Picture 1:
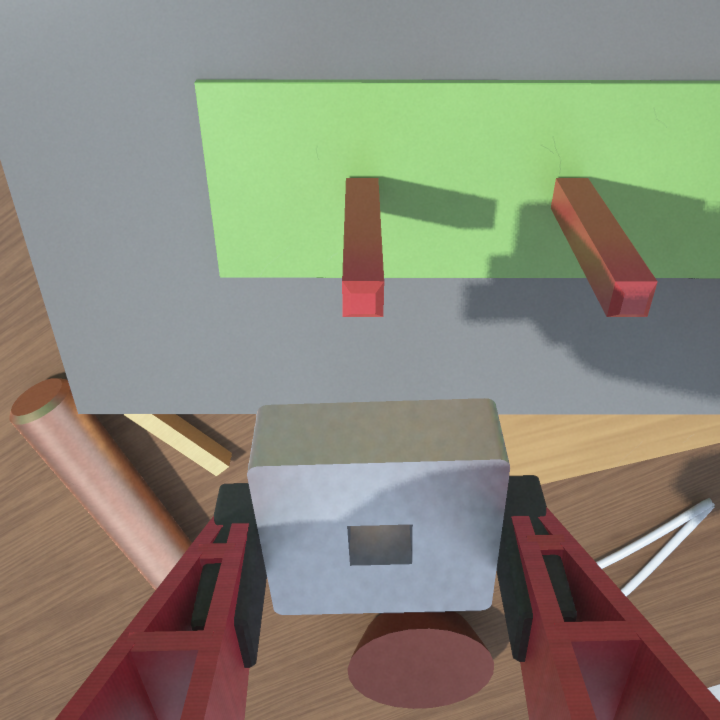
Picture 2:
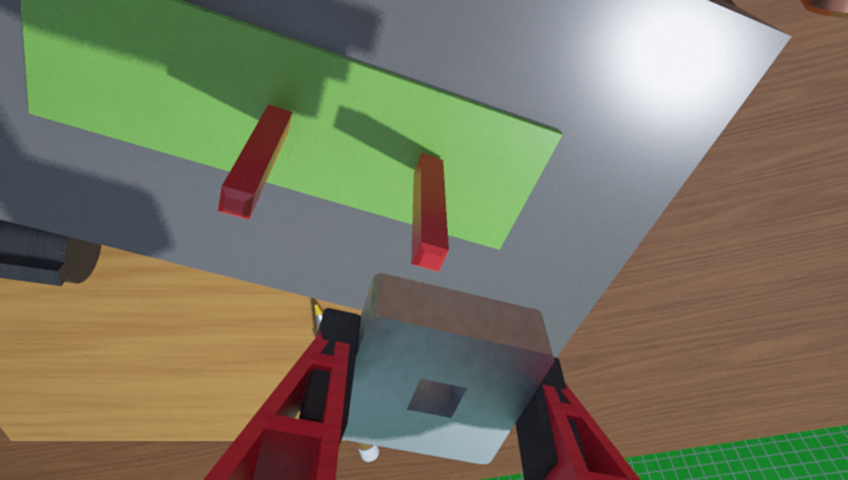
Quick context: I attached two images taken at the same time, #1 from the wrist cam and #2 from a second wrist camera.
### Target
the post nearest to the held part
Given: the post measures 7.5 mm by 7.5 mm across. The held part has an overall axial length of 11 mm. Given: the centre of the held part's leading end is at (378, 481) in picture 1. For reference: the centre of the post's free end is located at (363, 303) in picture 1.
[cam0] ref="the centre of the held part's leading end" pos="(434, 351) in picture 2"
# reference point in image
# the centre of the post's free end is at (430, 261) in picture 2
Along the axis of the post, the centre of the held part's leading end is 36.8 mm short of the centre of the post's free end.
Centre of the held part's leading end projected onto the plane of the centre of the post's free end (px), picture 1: (373, 336)
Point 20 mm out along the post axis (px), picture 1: (363, 371)
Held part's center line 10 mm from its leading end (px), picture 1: (380, 538)
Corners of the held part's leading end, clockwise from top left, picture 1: (255, 403), (496, 396), (480, 546), (281, 551)

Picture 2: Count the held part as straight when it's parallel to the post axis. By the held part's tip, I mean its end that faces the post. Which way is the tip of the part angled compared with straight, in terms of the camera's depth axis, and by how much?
Away from the camera, 2°

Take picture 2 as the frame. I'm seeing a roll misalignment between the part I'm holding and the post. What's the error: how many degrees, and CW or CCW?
2° CCW

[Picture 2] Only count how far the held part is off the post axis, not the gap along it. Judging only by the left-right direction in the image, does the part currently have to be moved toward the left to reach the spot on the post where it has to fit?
Yes
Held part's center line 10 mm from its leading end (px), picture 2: (436, 393)
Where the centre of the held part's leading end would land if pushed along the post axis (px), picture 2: (432, 237)

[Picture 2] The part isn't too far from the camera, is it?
No, it isn't.
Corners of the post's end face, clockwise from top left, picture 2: (424, 252), (441, 257), (435, 269), (418, 265)
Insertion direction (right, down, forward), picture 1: [0.00, -0.59, 0.80]
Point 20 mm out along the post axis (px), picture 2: (430, 317)

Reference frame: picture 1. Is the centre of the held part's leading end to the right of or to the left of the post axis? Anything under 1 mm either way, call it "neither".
Right

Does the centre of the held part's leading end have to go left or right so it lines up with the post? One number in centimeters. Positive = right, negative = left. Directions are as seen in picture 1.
-0.18
